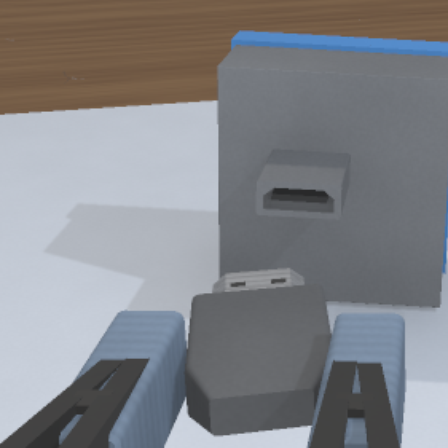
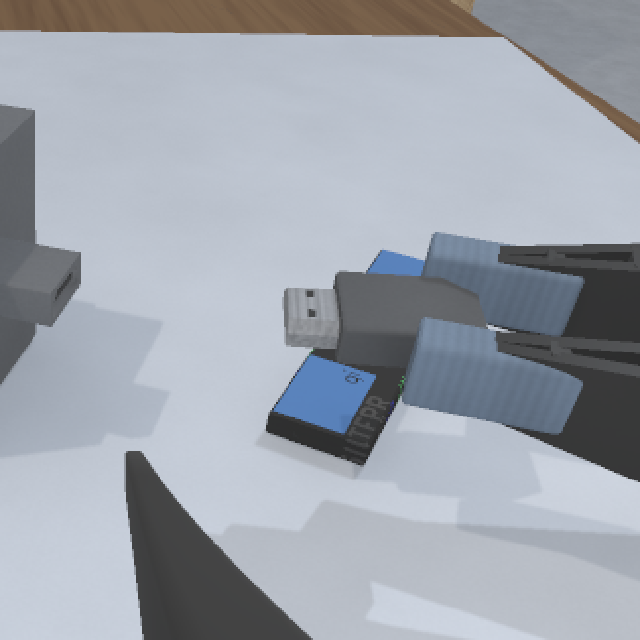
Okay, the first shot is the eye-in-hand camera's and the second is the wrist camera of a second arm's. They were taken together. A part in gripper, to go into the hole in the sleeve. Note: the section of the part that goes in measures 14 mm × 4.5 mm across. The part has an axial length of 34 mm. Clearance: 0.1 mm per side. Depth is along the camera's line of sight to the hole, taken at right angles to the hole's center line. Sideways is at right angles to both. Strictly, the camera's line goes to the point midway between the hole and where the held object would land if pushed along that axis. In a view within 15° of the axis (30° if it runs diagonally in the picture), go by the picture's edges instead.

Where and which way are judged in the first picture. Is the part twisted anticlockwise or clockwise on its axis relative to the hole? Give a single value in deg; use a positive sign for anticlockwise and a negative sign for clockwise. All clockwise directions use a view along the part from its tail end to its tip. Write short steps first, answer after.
Across its tip, its midline runs from (212, 287) to (303, 279)
Matched to the hole, that would run from (212, 284) to (303, 281)
So it's rolled about 3° anticlockwise
Answer: +3
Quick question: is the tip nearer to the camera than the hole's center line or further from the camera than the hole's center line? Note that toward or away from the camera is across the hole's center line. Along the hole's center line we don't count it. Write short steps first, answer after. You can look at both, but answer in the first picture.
The first picture: tip at (258, 283), hole at (298, 200)
The second picture: tip at (285, 312), hole at (66, 289)
Let g be the gap along the axis, d the offset away from the first picture's camera, and s the offset to the right in the first picture
s ≈ -1.3 mm
In the first picture it looks 14.1 mm out along the axis: 0.43 g + 0.9 d + 0.01 s = 14.1
In the second picture it looks 39.3 mm out along the axis: 0.96 g + 0.06 d + 0.27 s = 39.3
Solving: g = 41.6 mm, d = -4.2 mm
Answer: nearer
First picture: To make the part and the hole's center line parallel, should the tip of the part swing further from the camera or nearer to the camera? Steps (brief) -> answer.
Tip at (258, 283)
30 mm back along its center line: (262, 393)
If it were straight, that would be at (212, 398)
The difference has a component of 18.0 px nearer to the camera
At about 6.8 px/mm, that's 18.0 / 6.8 = 2.6 mm
Its tail end leans asin(2.6 / 30) = 5° that way, so its tip points further from the camera
Answer: nearer
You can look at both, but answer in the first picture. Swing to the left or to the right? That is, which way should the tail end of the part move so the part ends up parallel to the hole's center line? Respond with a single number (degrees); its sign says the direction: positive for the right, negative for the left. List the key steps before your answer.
Tip at (258, 283)
30 mm back along its center line: (262, 393)
If it were straight, that would be at (212, 398)
The difference has a component of 44.0 px to the right
At about 7.89 px/mm, that's 44.0 / 7.89 = 5.6 mm
Its tail end leans asin(5.6 / 30) = 11° that way, so its tip points to the left
Answer: -11
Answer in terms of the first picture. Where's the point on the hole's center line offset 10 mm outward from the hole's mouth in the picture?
(290, 221)
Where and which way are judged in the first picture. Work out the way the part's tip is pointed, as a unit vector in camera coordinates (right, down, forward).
[-0.18, -0.25, 0.95]
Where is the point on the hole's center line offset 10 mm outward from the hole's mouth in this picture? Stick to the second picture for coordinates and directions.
(116, 298)
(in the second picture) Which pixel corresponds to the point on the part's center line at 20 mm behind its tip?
(398, 319)
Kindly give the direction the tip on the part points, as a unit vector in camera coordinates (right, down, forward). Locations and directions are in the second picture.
[-0.99, -0.08, 0.07]
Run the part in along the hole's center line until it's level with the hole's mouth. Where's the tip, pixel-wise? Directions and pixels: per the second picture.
(66, 269)
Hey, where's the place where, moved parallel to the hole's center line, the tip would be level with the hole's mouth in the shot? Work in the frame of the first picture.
(298, 180)
